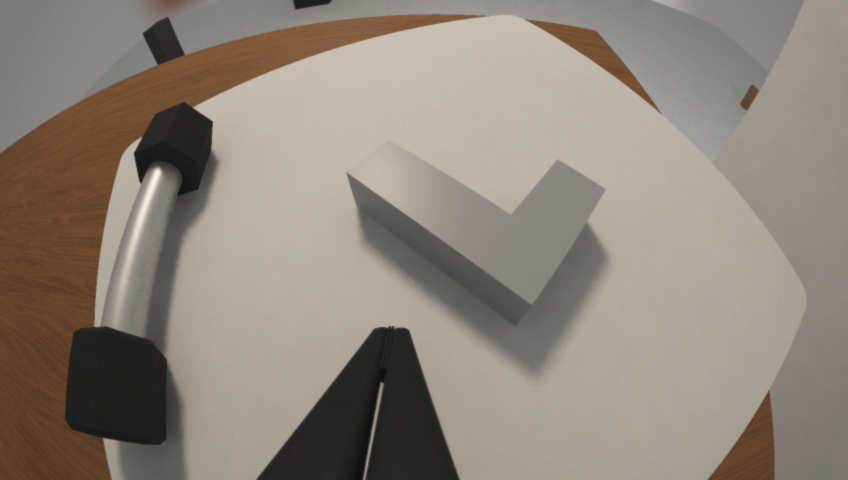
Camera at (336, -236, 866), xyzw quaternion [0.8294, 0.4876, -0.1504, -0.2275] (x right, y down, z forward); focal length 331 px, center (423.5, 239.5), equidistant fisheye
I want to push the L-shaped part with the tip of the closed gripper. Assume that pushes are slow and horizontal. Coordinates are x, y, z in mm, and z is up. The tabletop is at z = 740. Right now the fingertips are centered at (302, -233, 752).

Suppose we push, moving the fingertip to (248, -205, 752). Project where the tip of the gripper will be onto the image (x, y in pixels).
(397, 198)

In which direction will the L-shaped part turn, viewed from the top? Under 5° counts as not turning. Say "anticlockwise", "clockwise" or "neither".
clockwise
